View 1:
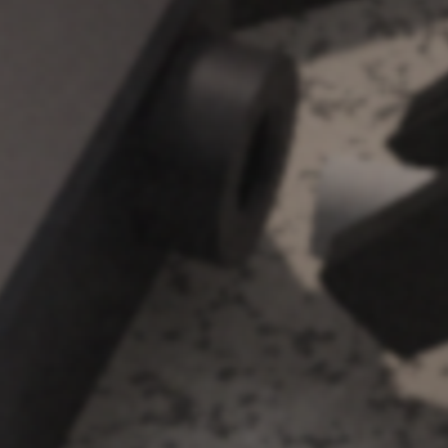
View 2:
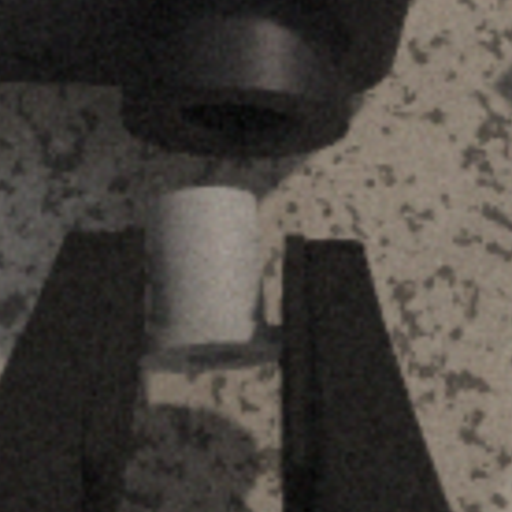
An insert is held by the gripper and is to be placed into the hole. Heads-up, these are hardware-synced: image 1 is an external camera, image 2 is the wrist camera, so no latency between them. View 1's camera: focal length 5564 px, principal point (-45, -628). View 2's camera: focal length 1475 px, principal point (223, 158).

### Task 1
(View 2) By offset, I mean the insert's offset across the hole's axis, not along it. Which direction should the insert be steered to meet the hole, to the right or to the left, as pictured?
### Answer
It should be steered to the right.

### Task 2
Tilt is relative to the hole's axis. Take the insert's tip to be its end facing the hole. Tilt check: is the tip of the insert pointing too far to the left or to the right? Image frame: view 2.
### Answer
left

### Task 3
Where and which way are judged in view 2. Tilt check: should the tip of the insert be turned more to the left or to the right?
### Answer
right
